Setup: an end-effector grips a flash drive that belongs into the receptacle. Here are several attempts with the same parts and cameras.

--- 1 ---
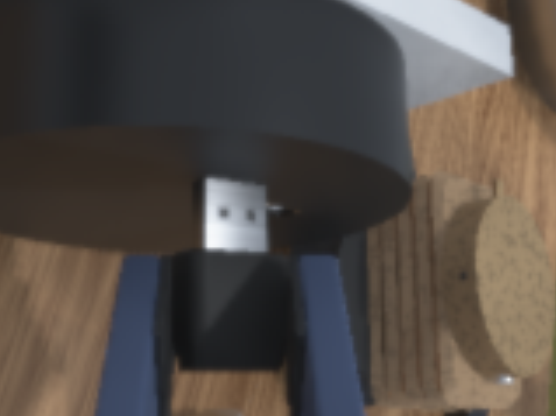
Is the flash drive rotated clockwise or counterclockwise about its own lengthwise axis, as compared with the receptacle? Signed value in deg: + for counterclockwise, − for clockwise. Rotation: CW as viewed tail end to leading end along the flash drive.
10.3
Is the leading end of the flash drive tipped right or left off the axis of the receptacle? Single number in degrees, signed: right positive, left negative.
-0.2
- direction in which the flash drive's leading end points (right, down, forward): [0.00, -0.98, 0.20]
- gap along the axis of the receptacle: 0.5 mm

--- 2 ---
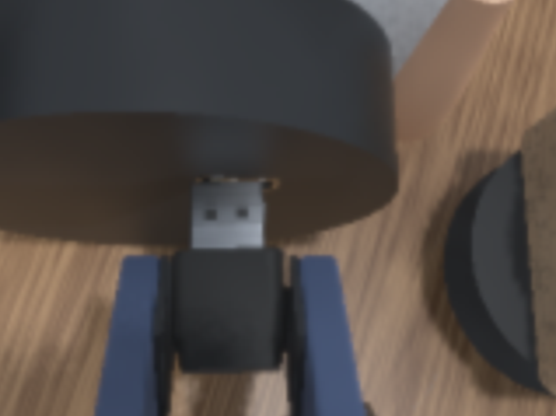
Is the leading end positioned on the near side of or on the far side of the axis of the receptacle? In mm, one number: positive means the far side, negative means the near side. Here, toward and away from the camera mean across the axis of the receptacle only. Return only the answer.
-3.9
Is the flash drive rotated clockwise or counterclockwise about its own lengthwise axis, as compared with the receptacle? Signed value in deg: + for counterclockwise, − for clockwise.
9.3
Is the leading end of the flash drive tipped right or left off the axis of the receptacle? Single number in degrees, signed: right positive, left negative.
-1.3
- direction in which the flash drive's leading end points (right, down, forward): [-0.02, -0.96, 0.28]
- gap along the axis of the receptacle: 1.4 mm

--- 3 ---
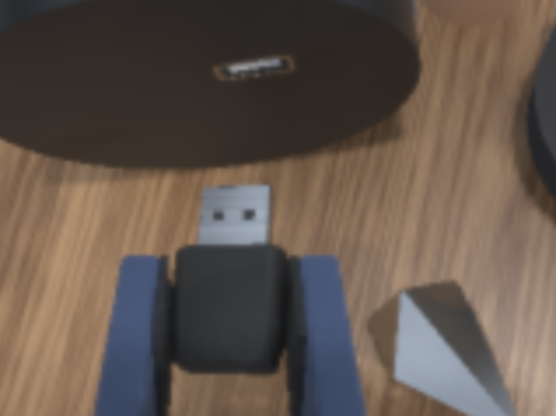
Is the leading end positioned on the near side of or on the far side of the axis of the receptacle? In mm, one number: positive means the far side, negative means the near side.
-3.1
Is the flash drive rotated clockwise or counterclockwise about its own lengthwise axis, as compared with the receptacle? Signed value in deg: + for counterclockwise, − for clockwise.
0.8
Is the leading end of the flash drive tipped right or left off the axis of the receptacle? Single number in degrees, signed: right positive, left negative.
7.4
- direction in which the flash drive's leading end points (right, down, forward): [0.07, -0.90, 0.42]
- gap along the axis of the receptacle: 24.0 mm

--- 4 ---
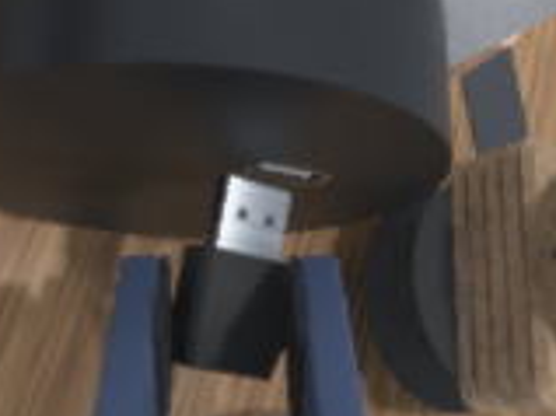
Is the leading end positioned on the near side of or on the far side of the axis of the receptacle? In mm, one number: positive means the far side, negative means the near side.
-0.2
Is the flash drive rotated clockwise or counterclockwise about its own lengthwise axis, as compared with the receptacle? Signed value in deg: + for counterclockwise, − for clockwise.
0.0
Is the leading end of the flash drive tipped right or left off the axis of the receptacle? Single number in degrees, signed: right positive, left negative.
9.8
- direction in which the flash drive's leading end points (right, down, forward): [0.19, -0.97, 0.15]
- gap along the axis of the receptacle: 1.9 mm

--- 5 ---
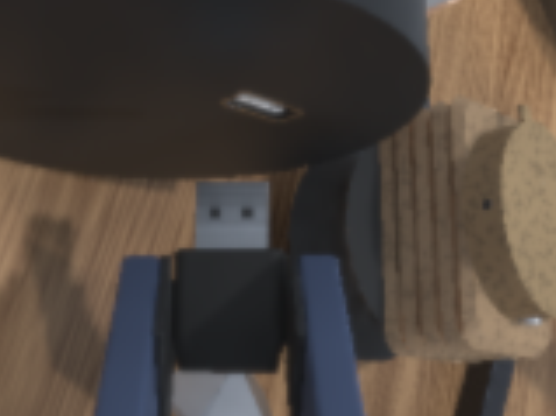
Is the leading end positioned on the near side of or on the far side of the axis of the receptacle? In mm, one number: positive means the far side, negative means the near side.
5.0
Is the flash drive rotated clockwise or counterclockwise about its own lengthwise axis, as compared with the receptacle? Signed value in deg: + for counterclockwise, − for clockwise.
43.1
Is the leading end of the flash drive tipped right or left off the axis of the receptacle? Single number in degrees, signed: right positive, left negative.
0.7
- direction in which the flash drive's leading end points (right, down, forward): [0.02, -0.96, 0.28]
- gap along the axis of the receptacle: 12.0 mm

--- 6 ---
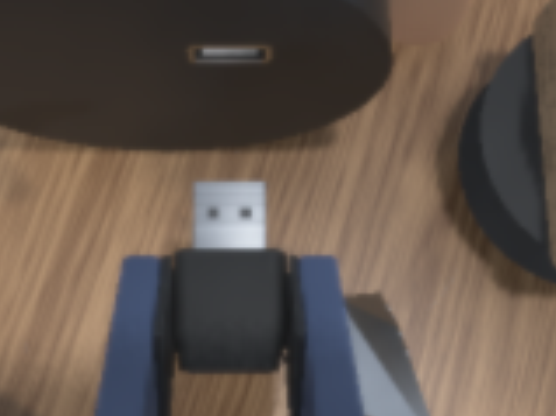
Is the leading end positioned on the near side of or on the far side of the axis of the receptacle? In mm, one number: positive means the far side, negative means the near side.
0.0
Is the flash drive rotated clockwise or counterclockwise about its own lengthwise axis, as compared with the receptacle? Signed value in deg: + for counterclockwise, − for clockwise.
0.0
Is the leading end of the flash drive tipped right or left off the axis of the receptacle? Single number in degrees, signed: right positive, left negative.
0.0
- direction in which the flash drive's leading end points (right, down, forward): [0.00, -0.96, 0.26]
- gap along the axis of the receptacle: 23.9 mm

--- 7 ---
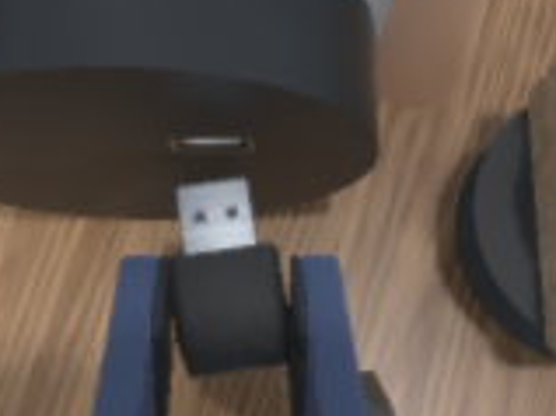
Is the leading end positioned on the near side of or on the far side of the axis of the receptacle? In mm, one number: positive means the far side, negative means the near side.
-2.2
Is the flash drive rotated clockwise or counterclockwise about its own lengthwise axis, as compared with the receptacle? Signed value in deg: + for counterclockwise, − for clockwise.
-1.5
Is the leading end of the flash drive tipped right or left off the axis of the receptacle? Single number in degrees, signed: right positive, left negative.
-8.4
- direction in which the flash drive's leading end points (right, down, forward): [-0.15, -0.96, 0.26]
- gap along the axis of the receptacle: 8.0 mm

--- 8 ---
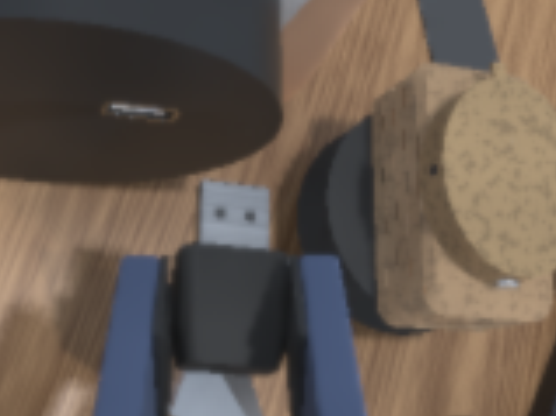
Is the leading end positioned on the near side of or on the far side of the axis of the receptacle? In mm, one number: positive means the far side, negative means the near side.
-12.8
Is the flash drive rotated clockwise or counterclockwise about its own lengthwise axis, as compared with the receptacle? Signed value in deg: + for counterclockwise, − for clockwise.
3.6
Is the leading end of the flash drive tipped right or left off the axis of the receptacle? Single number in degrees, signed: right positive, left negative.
1.8
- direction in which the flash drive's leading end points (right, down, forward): [0.03, -0.93, 0.36]
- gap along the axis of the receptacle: 18.2 mm
